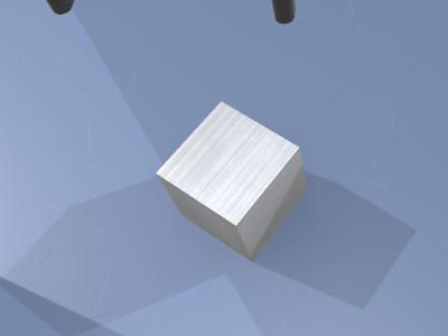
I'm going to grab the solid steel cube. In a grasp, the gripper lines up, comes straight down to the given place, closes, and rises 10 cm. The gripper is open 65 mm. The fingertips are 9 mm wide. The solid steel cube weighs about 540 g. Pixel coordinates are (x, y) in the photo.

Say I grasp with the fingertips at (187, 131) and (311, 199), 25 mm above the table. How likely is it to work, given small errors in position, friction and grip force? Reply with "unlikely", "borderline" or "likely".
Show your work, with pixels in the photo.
Way in: clear.
The fingers overlap it by 16 mm from their tips.
Width at the pads: 40 mm
Once gripped, the pads press on it head-on.
Weight: about 540 g
Center of mass: (237, 182), 8 mm horizontally from the middle of where it's gripped
The pads can hold that.
Answer: likely
